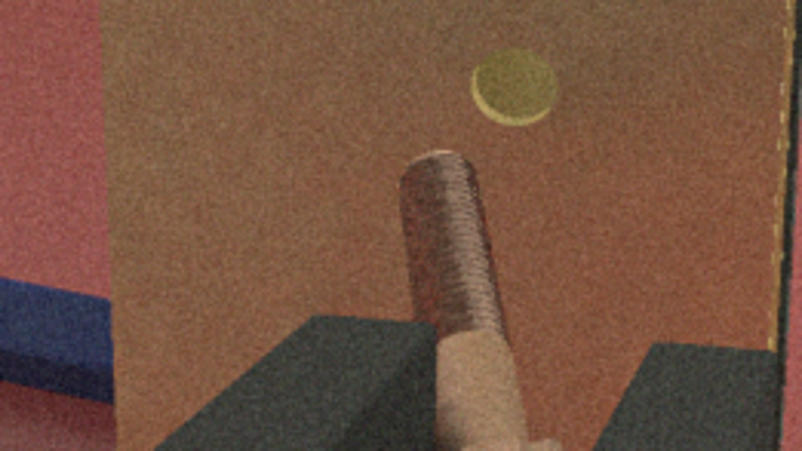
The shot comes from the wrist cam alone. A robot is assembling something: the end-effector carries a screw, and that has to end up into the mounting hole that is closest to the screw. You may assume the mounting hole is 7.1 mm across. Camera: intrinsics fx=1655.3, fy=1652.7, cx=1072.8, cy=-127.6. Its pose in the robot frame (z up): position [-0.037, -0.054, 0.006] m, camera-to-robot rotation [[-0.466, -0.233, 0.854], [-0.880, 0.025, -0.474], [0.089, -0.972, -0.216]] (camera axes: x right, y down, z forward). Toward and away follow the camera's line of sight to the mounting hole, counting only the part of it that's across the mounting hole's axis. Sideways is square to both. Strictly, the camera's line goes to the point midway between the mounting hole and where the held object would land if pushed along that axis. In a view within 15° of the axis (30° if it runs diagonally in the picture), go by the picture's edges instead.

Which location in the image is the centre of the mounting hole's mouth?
[514, 86]
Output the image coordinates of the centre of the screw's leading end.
[437, 180]
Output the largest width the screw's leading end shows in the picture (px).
79 px
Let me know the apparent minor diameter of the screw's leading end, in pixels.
61 px
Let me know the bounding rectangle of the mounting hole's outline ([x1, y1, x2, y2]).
[471, 47, 556, 125]
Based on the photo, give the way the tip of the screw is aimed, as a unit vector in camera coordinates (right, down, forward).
[-0.40, -0.41, 0.82]
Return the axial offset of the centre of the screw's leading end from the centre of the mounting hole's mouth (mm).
11 mm
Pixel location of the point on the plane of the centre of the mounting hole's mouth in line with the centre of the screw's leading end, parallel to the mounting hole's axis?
[471, 126]
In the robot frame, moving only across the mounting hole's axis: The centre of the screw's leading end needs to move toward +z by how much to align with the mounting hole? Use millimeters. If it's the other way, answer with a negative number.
4
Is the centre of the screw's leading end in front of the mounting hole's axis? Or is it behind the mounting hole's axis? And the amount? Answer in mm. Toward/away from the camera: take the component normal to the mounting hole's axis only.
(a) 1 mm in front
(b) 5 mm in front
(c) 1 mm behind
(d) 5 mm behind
d
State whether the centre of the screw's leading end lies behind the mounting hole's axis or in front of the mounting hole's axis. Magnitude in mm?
Behind, 5 mm
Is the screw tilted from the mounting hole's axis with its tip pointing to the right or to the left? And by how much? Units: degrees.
Left, 21.3 degrees
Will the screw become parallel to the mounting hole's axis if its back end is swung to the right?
No
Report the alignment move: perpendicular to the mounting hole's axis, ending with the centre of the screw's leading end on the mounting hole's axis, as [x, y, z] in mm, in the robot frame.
[-1.3, -3.3, 3.7]
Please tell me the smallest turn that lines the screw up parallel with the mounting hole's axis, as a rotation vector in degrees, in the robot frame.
[4, 10, -18]
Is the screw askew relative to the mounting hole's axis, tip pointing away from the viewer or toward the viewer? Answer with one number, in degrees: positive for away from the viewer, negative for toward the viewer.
-1.2
